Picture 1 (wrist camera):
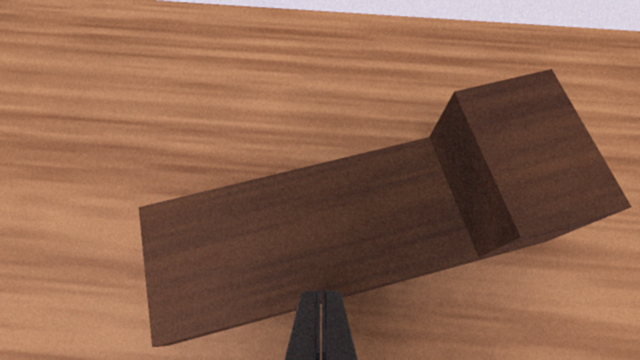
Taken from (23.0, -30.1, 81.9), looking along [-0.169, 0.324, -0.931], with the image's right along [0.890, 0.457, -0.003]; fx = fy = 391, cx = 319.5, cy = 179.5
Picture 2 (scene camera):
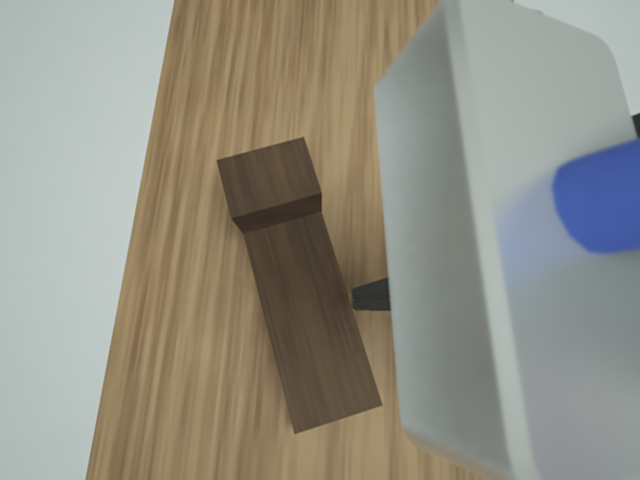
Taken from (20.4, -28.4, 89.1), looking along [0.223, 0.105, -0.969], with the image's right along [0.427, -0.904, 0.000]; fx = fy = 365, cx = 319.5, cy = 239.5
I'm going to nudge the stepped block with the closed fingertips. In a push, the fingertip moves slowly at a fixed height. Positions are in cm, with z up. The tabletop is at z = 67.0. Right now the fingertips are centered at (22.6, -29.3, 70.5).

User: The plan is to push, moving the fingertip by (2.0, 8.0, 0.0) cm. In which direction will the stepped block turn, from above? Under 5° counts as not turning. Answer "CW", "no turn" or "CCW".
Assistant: no turn

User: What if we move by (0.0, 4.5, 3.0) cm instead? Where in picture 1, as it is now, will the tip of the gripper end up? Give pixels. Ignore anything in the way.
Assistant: (404, 117)

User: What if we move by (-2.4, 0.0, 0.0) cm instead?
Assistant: (246, 258)

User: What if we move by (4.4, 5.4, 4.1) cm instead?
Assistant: (627, 143)

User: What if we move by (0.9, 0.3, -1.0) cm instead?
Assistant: (352, 306)

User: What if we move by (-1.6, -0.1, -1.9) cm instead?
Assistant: (277, 282)

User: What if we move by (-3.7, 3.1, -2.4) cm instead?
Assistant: (270, 180)
